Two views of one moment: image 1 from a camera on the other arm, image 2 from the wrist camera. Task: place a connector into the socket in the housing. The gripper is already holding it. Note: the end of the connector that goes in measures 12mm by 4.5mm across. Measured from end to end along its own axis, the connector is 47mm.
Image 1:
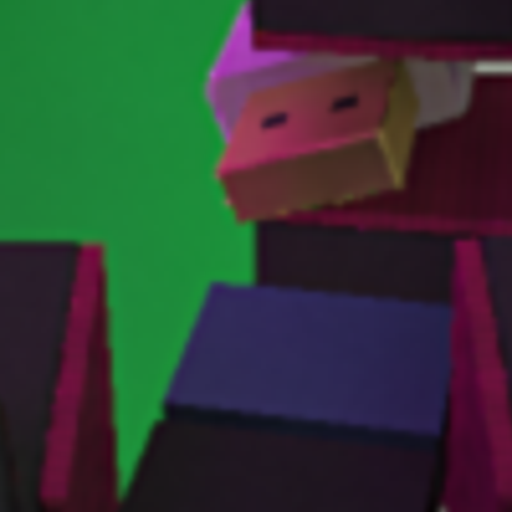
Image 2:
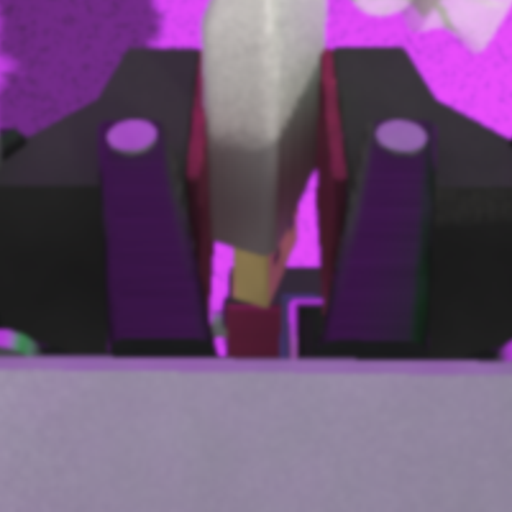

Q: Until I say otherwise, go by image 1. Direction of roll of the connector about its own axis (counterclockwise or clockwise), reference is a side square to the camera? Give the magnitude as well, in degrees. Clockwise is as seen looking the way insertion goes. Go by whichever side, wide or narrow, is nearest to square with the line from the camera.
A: 36° clockwise
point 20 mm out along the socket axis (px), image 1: (381, 187)
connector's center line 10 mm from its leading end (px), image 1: (330, 111)
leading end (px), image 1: (307, 180)
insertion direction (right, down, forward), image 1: [-0.21, 0.47, -0.86]
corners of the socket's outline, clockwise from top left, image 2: (295, 303), (330, 304), (337, 386), (298, 386)
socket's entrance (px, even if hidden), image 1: (336, 345)
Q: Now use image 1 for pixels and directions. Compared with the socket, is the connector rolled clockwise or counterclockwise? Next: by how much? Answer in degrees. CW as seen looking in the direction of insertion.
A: 20° clockwise
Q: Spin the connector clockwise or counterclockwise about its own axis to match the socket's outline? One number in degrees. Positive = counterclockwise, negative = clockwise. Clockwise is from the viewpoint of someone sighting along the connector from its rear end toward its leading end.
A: 20
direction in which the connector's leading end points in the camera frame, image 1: [-0.19, 0.47, -0.86]
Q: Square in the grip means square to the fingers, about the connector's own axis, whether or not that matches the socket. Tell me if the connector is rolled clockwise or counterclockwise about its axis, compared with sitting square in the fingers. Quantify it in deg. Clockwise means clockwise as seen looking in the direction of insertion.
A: 20° clockwise
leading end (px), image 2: (266, 267)
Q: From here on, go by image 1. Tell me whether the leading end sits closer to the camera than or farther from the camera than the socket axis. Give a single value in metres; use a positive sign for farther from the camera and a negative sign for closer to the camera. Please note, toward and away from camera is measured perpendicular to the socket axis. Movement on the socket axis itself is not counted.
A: -0.0050
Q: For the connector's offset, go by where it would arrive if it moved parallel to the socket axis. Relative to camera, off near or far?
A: Near
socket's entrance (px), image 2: (315, 343)
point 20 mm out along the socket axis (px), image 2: (319, 232)
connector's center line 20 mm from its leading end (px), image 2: (267, 145)
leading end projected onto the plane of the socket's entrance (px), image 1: (279, 258)
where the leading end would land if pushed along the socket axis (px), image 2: (267, 319)
